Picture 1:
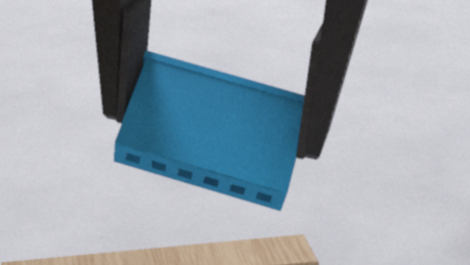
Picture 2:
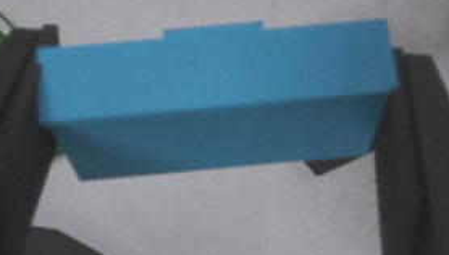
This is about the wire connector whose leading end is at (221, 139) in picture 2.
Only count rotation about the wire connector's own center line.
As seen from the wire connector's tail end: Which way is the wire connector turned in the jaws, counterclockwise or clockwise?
Counterclockwise
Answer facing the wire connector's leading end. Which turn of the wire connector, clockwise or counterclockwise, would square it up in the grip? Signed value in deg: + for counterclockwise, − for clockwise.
10
